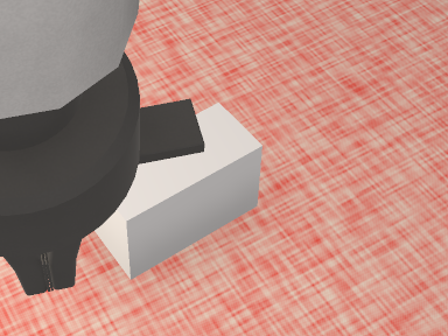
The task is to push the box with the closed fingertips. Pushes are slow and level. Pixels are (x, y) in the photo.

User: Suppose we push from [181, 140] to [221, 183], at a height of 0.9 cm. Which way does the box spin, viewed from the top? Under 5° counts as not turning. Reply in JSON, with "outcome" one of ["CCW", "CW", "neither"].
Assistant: {"outcome": "CW"}
